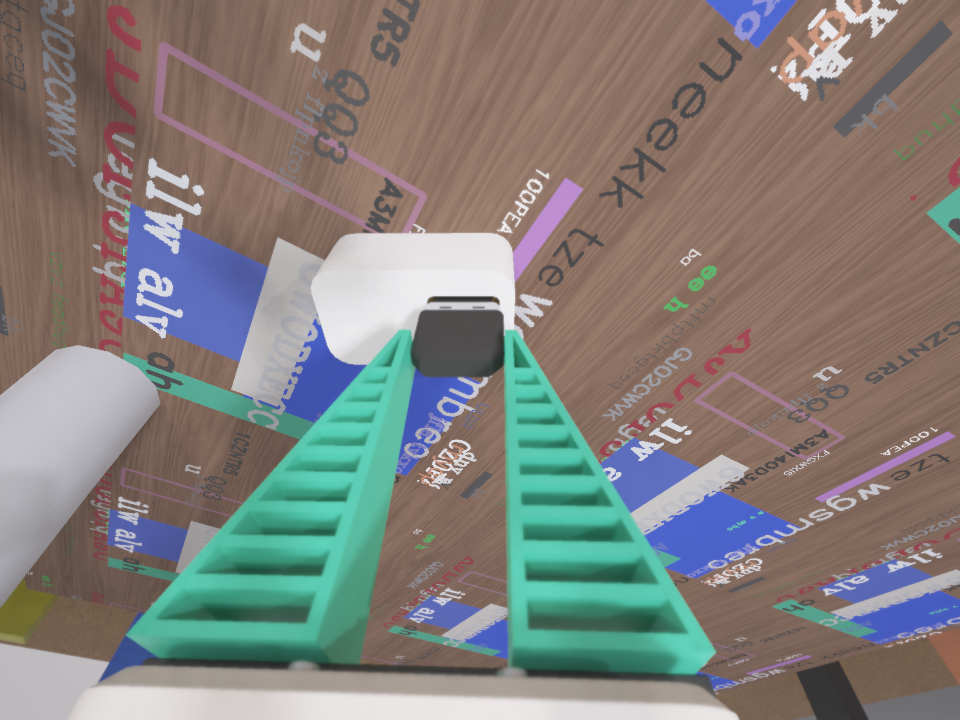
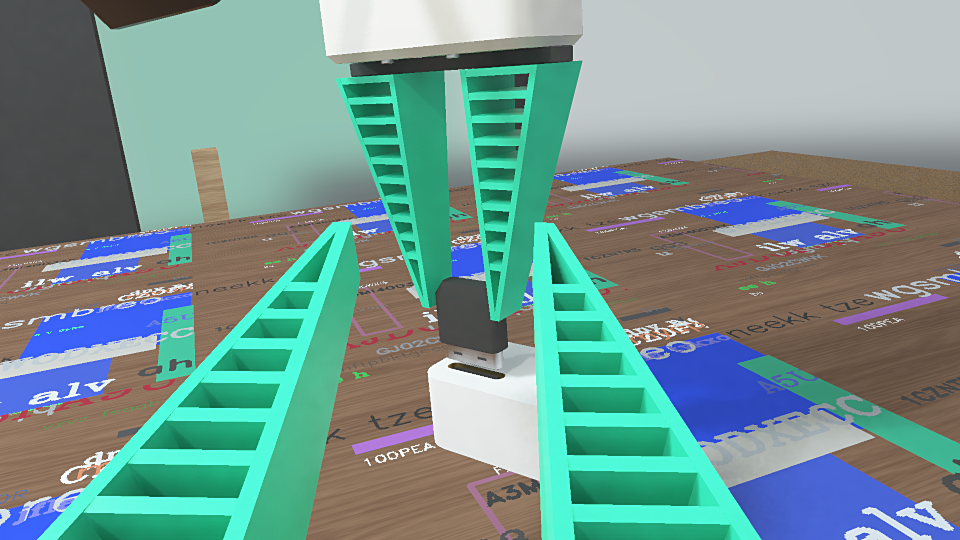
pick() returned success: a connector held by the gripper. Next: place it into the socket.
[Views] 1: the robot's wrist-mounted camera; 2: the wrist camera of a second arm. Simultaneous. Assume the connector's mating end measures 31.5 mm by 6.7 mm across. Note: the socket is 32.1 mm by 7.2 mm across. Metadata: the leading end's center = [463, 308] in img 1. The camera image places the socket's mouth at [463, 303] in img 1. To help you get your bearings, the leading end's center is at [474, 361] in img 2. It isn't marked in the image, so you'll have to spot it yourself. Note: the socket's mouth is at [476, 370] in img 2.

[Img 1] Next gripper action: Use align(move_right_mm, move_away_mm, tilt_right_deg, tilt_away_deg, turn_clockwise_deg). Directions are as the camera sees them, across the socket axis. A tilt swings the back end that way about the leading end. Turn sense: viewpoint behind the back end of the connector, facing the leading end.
align(-0.1, 0.3, 0, 0, 0)
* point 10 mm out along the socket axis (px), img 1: [462, 316]
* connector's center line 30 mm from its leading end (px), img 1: [458, 352]
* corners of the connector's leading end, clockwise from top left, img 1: [426, 302], [499, 302], [499, 315], [427, 315]
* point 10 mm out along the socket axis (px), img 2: [474, 351]
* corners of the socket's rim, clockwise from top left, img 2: [445, 367], [454, 361], [508, 374], [499, 380]
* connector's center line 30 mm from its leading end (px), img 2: [469, 300]
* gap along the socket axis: 0.48 cm
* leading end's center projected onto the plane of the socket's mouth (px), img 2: [475, 370]
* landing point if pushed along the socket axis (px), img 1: [463, 302]
